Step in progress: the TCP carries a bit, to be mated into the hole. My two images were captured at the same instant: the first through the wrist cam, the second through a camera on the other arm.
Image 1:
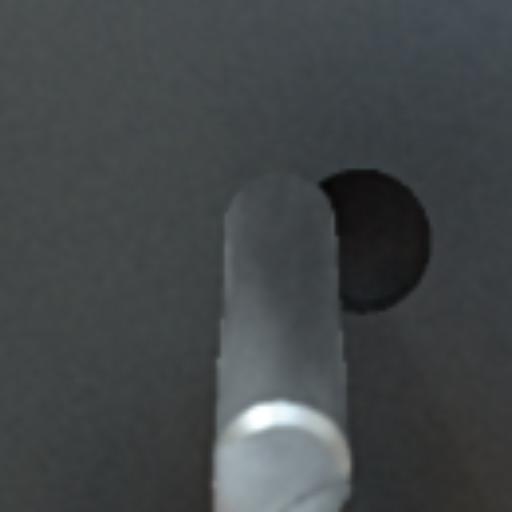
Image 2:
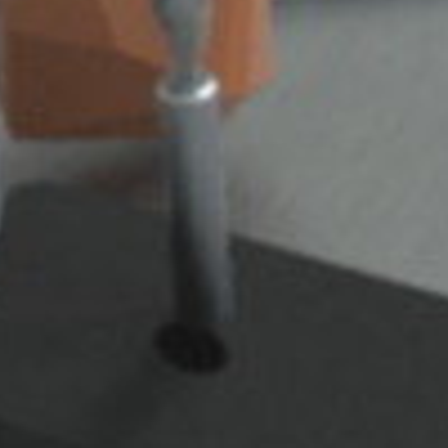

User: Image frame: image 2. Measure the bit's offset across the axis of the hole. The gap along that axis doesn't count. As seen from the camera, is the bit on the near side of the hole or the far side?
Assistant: far
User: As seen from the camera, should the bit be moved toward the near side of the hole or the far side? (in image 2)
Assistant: near
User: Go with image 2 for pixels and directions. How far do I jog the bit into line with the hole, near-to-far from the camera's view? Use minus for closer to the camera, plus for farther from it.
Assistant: -5.5 mm
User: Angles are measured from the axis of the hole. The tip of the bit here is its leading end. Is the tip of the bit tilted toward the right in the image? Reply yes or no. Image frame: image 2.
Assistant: yes
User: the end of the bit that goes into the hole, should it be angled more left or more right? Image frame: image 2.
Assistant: left
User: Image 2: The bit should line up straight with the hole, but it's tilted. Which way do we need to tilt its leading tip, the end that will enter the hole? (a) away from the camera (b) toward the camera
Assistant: b
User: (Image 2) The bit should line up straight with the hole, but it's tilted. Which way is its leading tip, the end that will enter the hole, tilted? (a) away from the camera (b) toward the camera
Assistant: a
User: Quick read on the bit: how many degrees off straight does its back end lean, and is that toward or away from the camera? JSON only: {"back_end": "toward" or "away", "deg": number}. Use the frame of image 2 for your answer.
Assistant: {"back_end": "toward", "deg": 8}
